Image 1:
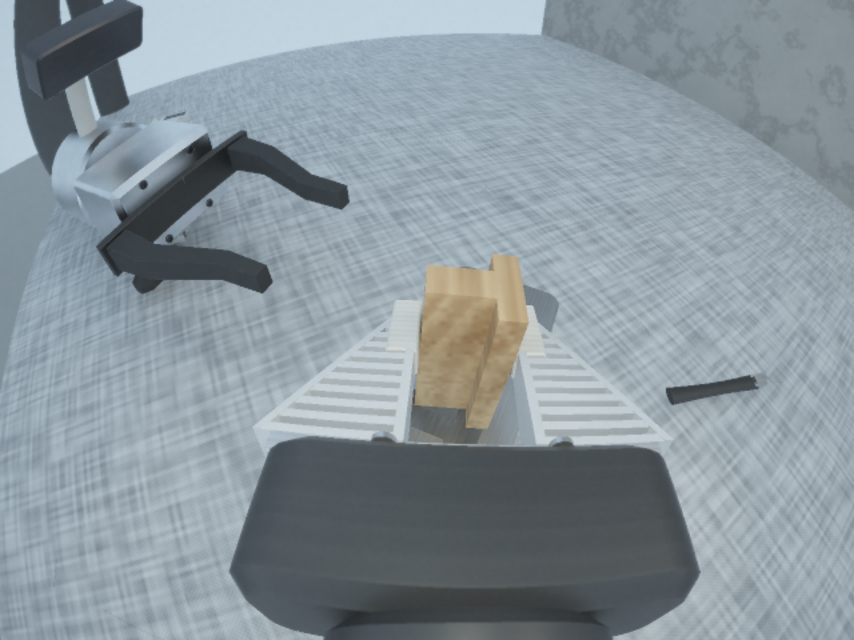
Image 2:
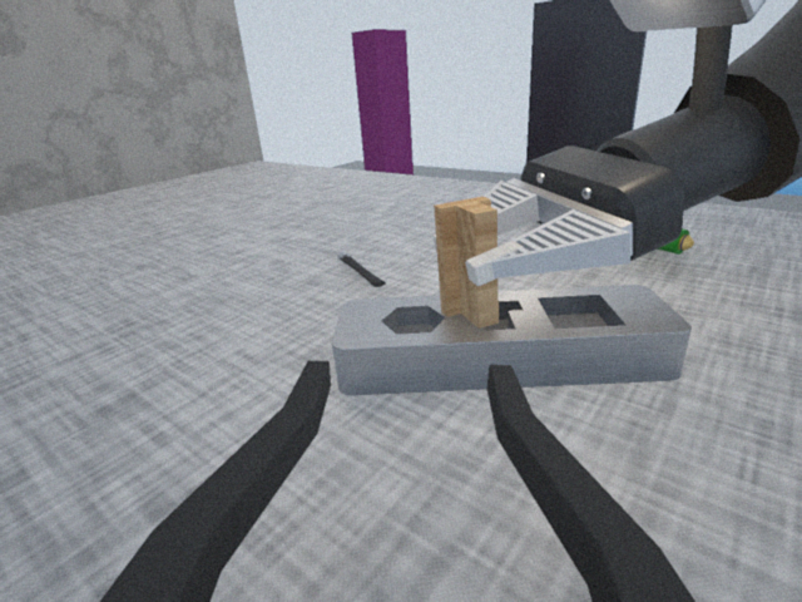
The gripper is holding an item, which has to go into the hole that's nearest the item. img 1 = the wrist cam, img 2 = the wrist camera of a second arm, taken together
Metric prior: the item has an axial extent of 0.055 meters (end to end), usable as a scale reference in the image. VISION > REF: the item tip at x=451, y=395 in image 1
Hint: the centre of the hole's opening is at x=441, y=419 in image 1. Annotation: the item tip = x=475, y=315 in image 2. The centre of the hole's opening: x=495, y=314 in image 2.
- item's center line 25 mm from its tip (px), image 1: x=460, y=353
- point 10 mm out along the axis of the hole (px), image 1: x=443, y=405
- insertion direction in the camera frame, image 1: [-0.04, 0.66, 0.75]
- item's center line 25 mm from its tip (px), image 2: x=473, y=268
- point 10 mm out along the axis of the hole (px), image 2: x=495, y=296
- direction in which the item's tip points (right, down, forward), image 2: [0.10, 0.91, 0.41]
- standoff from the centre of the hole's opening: 0.9 mm
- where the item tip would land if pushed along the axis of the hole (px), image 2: x=475, y=316
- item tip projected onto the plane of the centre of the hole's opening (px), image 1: x=451, y=396
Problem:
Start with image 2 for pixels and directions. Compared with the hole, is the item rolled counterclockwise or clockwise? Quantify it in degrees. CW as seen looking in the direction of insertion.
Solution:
21° counterclockwise
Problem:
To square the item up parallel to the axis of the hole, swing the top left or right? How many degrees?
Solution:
2° right
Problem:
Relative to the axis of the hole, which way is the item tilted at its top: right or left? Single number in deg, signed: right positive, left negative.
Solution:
-2
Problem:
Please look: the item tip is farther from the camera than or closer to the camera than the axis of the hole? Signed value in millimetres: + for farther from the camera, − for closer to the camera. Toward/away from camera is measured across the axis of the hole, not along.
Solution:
-2.1
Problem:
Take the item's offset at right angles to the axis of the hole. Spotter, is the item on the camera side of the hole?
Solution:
Yes
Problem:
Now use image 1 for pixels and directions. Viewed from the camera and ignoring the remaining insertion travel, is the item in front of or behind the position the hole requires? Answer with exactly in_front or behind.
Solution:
behind
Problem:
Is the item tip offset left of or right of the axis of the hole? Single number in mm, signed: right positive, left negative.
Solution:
2.0
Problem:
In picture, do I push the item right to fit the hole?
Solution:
No
